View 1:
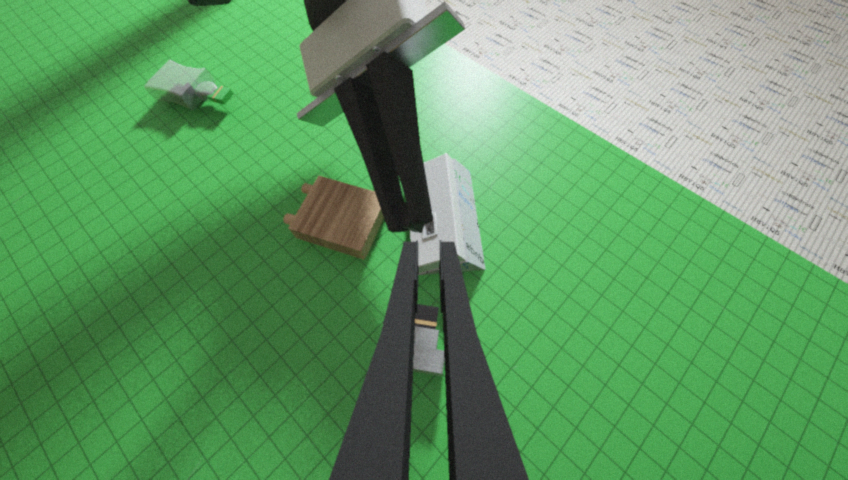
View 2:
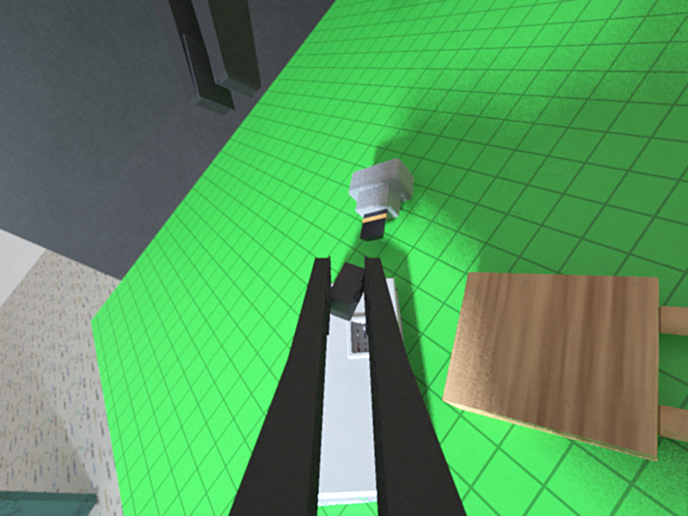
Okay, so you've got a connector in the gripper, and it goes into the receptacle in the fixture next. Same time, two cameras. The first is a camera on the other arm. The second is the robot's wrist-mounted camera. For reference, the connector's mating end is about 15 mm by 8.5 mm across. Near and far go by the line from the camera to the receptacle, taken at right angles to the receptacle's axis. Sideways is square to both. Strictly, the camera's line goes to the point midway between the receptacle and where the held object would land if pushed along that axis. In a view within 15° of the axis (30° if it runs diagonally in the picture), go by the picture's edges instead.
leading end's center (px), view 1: [420, 222]
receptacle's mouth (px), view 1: [428, 225]
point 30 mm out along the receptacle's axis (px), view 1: [405, 208]
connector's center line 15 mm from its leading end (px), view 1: [406, 214]
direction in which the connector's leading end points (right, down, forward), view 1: [0.58, 0.29, 0.76]
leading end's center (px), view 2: [347, 302]
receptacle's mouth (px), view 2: [360, 335]
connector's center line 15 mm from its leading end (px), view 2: [347, 282]
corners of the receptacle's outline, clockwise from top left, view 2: [350, 320], [369, 318], [372, 352], [351, 353]
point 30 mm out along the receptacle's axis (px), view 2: [354, 302]
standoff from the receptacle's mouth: 18.3 mm
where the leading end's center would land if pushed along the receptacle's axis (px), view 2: [351, 322]
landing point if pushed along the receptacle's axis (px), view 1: [433, 231]
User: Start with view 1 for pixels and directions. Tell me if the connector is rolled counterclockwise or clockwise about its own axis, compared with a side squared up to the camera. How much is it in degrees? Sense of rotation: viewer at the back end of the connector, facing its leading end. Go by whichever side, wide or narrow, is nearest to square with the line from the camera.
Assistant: counterclockwise, 18°
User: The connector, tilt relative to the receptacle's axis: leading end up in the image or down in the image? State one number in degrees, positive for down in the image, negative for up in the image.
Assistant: -6
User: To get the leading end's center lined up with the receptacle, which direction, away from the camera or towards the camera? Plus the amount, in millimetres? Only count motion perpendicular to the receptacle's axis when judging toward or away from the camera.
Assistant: away, 7.2 mm
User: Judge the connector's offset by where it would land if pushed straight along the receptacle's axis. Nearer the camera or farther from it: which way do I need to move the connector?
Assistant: Farther from it.
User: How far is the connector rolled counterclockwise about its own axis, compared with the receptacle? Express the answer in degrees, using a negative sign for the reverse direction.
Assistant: -25
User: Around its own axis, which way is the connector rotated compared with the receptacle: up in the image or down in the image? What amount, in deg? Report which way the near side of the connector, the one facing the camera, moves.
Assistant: down, 25°
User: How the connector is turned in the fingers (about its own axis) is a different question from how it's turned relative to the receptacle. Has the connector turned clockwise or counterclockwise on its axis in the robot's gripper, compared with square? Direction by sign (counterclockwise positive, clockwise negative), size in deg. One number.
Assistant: -23
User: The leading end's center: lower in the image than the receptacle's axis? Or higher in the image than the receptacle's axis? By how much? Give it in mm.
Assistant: lower, 1.5 mm
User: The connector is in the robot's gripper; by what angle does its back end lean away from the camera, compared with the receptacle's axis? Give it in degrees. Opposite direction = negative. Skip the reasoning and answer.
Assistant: 3
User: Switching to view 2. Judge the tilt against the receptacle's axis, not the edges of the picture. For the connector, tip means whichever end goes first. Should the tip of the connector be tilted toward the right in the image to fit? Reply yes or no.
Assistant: yes
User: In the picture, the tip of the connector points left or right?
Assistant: left
